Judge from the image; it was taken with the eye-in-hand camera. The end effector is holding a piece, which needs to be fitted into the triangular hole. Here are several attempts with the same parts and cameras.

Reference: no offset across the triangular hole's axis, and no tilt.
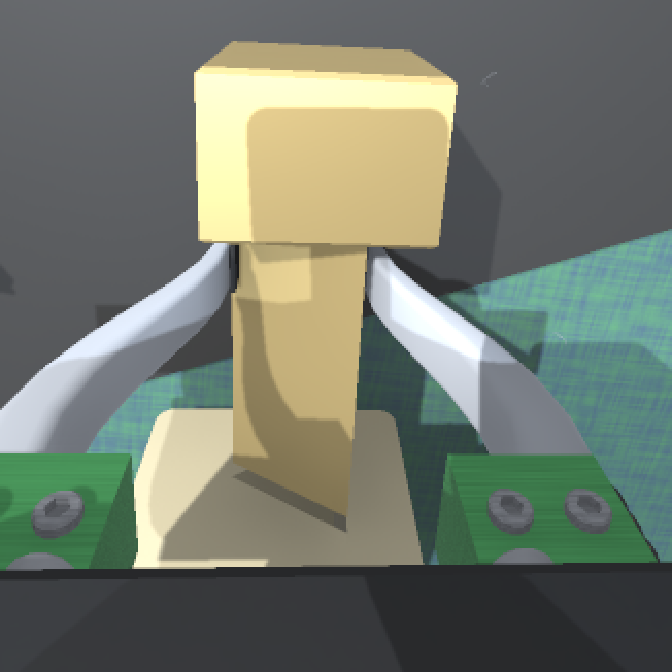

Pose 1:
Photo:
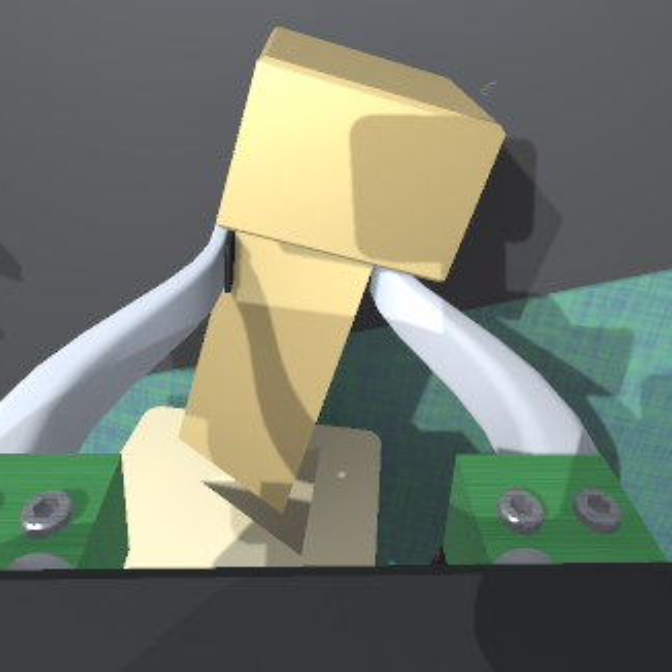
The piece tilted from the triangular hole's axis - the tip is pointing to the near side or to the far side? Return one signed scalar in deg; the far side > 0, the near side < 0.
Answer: 3
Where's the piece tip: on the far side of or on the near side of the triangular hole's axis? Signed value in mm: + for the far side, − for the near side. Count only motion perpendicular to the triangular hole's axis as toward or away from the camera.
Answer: 6
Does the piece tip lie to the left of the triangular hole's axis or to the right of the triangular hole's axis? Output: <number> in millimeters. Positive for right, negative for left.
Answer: -6
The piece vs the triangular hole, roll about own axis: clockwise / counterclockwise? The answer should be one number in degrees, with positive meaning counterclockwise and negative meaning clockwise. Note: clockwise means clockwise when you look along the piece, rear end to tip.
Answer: 9
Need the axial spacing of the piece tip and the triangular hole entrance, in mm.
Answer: 5 mm

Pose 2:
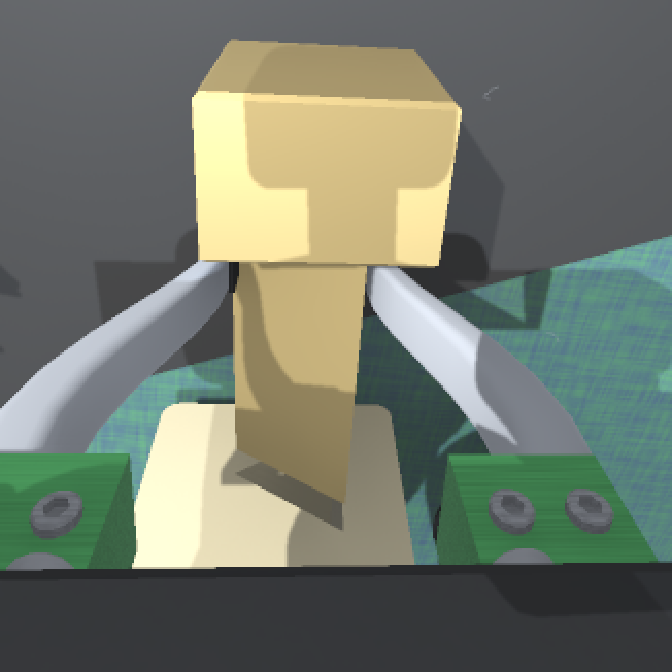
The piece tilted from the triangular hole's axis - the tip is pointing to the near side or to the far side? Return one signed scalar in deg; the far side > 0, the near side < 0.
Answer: 0
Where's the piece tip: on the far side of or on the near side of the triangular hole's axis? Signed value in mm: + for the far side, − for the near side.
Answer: 0
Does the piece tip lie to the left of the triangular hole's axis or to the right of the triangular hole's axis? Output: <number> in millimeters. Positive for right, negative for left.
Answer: 0
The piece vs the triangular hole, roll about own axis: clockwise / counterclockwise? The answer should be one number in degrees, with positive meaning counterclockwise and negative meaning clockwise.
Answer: 0
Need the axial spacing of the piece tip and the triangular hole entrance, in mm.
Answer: 8 mm

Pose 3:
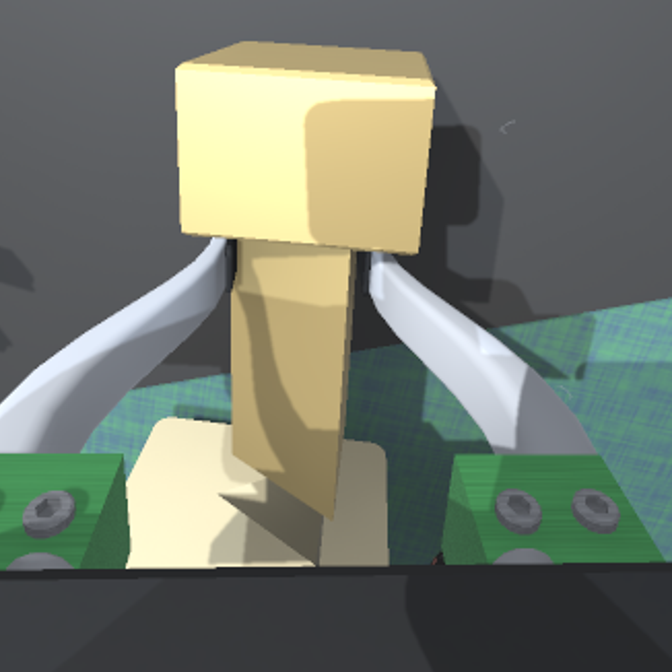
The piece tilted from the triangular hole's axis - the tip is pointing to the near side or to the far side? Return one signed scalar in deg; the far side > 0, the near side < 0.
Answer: -1
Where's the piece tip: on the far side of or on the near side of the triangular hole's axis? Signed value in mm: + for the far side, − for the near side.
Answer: 1
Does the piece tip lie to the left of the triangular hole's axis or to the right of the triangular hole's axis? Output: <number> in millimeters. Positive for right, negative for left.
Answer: 3
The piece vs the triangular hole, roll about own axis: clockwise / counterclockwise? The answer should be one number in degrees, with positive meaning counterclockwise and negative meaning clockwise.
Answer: -2
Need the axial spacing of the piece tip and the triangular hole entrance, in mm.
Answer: 12 mm

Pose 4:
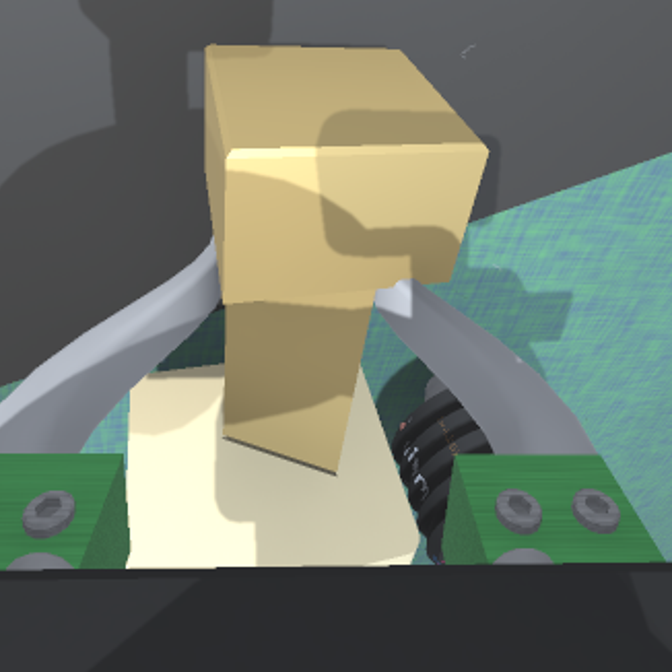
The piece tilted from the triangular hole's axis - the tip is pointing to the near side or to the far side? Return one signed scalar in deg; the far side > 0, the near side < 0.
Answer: 0
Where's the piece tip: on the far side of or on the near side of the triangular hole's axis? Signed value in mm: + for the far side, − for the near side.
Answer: 0
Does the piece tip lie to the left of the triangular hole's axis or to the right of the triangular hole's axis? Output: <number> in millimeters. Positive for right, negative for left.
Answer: 0
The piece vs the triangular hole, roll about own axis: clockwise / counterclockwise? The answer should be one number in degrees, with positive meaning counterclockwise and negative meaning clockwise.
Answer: 0
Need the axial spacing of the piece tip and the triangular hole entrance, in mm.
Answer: 0 mm
